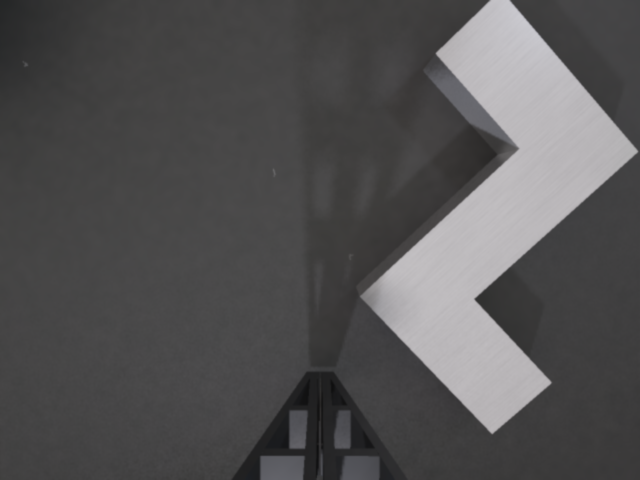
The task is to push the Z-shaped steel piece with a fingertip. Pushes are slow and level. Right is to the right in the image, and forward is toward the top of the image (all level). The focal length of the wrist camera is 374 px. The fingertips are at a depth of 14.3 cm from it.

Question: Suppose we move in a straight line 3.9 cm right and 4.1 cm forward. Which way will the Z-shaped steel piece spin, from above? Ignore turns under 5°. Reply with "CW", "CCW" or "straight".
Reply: straight

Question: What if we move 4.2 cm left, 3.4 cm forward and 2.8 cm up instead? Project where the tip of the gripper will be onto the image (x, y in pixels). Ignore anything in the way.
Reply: [178, 320]

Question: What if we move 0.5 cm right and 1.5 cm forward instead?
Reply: [334, 345]
